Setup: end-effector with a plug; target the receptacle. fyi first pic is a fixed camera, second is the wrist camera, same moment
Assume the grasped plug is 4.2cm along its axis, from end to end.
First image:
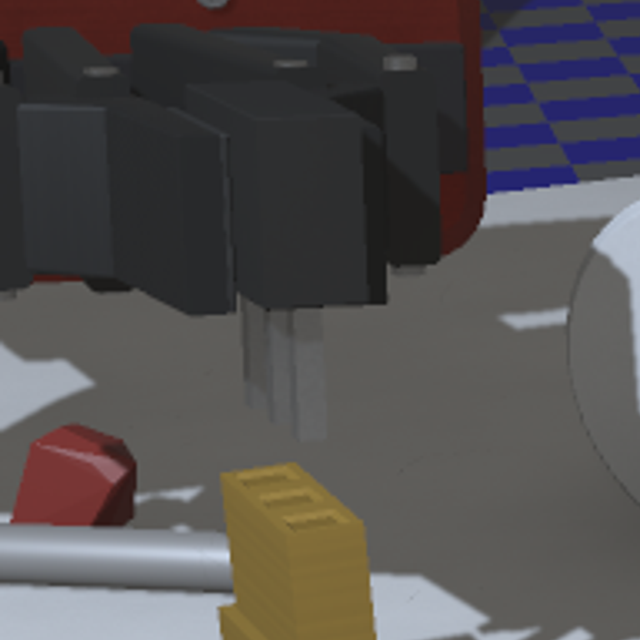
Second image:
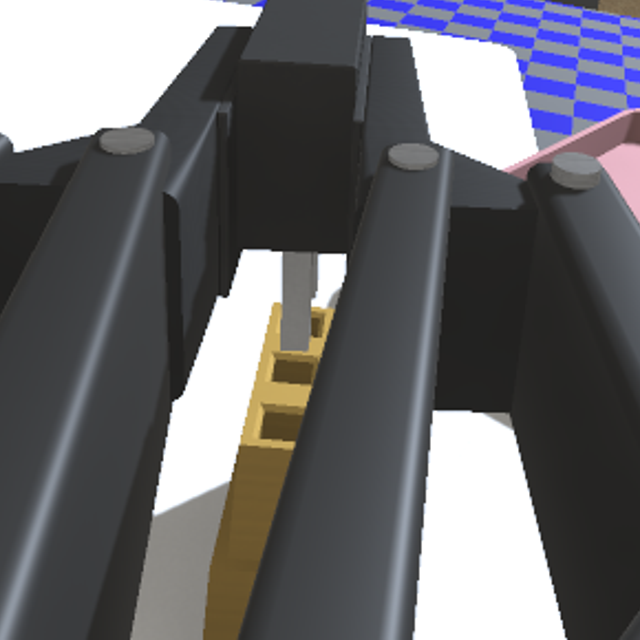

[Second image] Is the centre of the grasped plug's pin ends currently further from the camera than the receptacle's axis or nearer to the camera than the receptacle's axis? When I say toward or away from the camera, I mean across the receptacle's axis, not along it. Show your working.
The second image: tip at (304, 291), receptacle at (292, 368)
The first image: tip at (285, 421), receptacle at (290, 497)
Let g be the gap along the axis, d the offset away from the second image's camera, and s the offset to the right in the second image
s ≈ 0.3 mm
In the second image it looks 10.8 mm out along the axis: 0.81 g + 0.58 d = 10.8
In the first image it looks 9.8 mm out along the axis: 0.96 g - 0.26 d - 0.07 s = 9.8
Solving: g = 11.1 mm, d = 3.1 mm
Final answer: further

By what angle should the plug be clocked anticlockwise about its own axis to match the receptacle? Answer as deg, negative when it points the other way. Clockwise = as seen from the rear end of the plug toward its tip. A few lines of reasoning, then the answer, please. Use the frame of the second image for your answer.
Across its tip, its midline runs from (291, 291) to (317, 292)
Matched to the receptacle, that would run from (291, 291) to (317, 292)
So it's rolled about 0°
Final answer: 0

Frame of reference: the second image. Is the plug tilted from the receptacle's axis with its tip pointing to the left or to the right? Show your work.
Tip at (304, 291)
30 mm back along its center line: (310, 99)
If it were straight, that would be at (328, 97)
The difference has a component of 18.0 px to the left
At about 7.61 px/mm, that's 18.0 / 7.61 = 2.4 mm
Its rear end leans asin(2.4 / 30) = 5° that way, so its tip points to the right
Final answer: right

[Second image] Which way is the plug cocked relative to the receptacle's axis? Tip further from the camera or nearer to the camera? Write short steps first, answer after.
If it were straight, the plug would be seen about 59° from end-on
It's seen about 56° from end-on
Its rear end leans 59 - 56 = 3° nearer to the camera, so its tip points further from the camera
Final answer: further
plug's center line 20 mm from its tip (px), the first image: (278, 268)
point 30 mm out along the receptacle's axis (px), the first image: (264, 273)
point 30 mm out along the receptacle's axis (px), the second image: (315, 181)
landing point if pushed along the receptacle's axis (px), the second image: (296, 356)
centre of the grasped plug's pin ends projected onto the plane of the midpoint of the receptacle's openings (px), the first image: (295, 503)

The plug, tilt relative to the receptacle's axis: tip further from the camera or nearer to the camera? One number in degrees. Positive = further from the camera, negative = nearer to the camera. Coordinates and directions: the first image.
-4

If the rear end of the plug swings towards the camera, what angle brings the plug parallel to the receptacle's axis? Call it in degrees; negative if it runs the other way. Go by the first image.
4
